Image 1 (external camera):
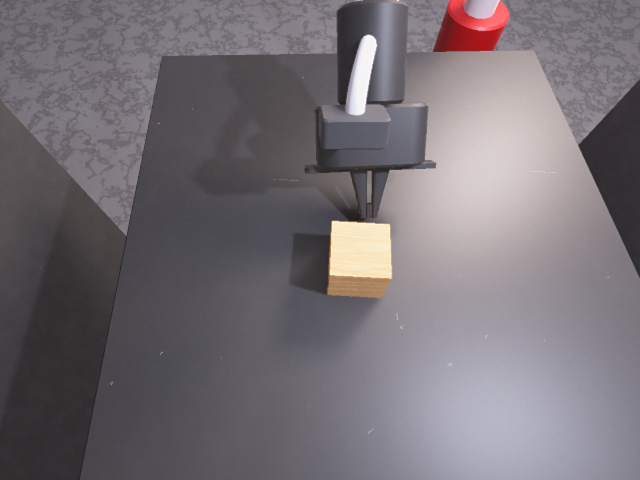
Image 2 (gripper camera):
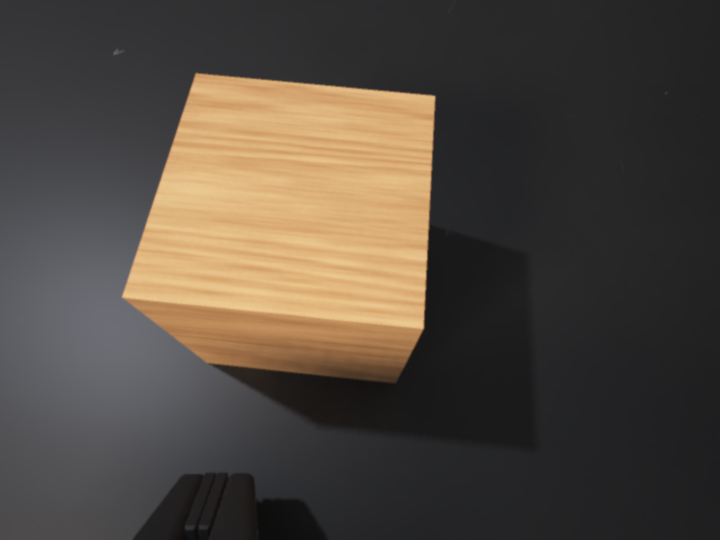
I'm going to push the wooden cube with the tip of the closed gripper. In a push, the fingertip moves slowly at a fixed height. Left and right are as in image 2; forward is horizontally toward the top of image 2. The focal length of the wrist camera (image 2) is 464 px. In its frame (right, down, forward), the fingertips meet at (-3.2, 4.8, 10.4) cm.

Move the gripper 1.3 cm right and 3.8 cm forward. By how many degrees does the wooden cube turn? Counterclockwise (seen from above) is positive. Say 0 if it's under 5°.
0

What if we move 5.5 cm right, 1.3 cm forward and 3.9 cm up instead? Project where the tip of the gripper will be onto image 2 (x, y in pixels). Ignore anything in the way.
(504, 398)
